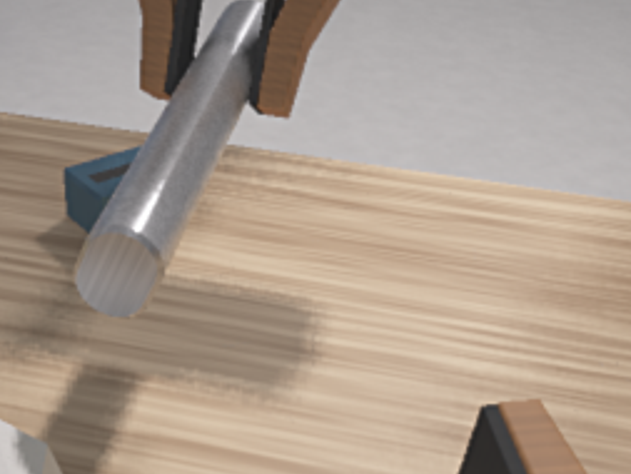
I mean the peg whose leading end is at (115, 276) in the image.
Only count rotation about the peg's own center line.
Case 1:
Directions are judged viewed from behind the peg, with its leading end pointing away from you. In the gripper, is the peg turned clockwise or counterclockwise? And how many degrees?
Counterclockwise, 23°
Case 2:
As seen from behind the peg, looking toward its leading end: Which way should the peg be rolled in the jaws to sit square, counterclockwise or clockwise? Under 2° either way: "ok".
Clockwise
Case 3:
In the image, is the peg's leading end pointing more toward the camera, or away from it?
Toward
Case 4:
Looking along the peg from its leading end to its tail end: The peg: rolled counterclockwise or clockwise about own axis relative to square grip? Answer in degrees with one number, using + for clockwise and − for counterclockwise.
23
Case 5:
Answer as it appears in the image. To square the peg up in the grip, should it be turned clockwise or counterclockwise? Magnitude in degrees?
Counterclockwise, 23°
